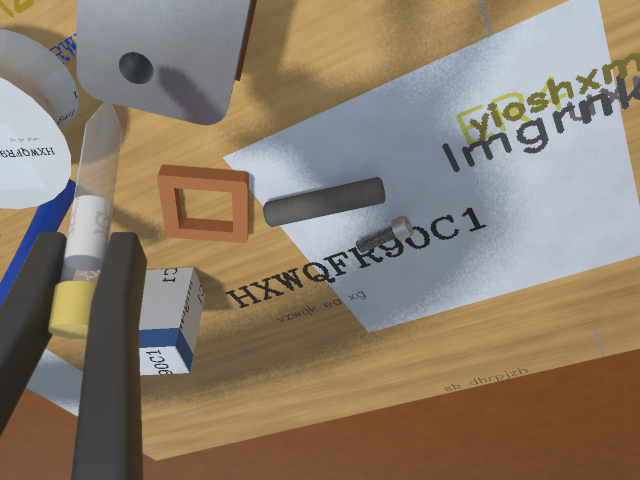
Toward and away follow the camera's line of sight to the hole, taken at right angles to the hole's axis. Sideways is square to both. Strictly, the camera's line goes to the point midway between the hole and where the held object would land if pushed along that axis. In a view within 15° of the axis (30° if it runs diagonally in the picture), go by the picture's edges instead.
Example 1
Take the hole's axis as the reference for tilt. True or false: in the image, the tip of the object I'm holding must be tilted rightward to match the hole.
True

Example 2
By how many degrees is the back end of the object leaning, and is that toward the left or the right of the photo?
15°, toward the right.

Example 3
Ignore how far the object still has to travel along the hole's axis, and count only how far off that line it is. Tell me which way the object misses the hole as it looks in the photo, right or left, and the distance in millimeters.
Left, 2 millimeters

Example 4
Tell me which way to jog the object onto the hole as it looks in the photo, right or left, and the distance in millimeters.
Right, 2 millimeters

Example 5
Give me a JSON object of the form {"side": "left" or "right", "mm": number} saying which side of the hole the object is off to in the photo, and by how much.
{"side": "left", "mm": 2}

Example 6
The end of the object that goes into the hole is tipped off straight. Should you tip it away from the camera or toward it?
away

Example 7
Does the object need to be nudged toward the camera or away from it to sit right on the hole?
Away from it

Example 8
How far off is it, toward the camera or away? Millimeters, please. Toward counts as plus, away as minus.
+2 mm

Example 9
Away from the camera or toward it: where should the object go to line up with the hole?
Away from it
